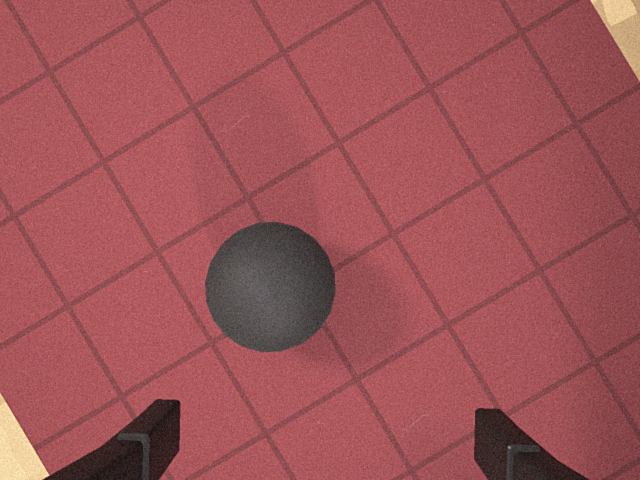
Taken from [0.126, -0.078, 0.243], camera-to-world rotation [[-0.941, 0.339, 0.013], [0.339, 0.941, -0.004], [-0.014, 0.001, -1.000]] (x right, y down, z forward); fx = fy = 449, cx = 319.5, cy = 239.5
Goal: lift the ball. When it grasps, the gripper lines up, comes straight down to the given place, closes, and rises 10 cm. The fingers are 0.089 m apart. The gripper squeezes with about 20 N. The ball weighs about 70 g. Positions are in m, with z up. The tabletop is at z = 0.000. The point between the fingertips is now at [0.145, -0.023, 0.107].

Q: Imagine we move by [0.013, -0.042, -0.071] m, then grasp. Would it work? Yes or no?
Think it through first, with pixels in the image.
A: Open fingertips: [173, 285] and [365, 290]
Their height above the table: 0.036 m
Way in: clear.
The fingers overlap it by 0.025 m from their tips.
Width at the pads: 0.059 m
Once gripped, the pads press on it about 10° from head-on.
Weight: about 70 g
Center of mass: [271, 286], 0.001 m horizontally from the middle of where it's gripped
The pads can hold that.
Answer: Yes

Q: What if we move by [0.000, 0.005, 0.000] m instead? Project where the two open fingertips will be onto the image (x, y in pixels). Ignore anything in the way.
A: [185, 440] and [479, 449]

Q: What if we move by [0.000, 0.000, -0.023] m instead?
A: [201, 398] and [452, 405]

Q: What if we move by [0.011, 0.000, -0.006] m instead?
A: [154, 429] and [435, 437]

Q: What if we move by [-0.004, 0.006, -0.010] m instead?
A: [207, 427] and [480, 435]

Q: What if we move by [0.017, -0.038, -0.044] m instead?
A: [144, 305] and [365, 311]
